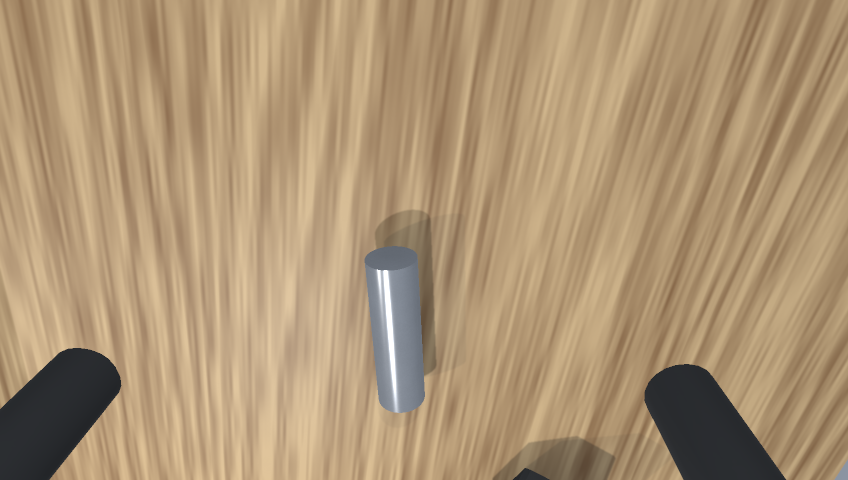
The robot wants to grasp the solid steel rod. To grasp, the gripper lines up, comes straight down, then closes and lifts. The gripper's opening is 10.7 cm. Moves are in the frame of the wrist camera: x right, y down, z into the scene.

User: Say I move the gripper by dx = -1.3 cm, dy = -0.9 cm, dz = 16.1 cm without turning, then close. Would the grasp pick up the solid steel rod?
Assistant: Yes.

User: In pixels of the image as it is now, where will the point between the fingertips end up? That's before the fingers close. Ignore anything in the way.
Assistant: (382, 277)
